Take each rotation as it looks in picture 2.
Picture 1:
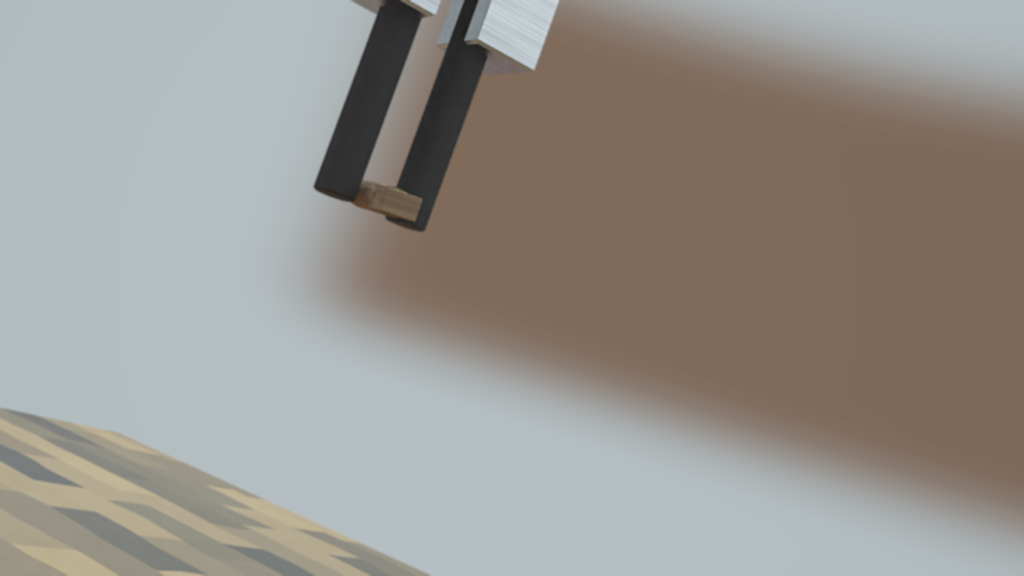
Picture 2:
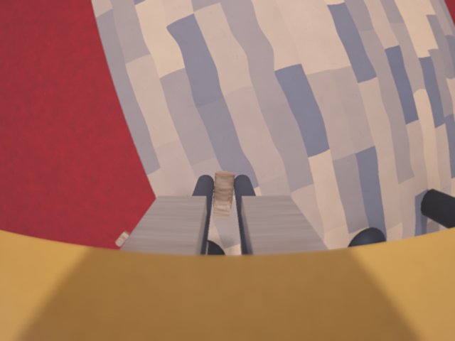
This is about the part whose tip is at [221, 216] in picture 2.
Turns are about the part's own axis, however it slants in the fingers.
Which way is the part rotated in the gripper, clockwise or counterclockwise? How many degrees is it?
clockwise, 4°
